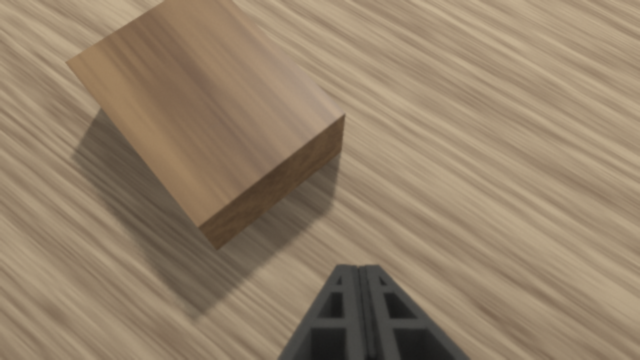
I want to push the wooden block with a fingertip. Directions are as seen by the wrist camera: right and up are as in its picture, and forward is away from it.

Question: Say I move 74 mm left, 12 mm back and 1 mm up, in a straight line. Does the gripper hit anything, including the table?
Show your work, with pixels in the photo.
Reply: Path of the gripper's tip: (357, 271) to (45, 278)
Height above the table: 13 mm to 24 mm
Nothing is in the way.
Answer: No.
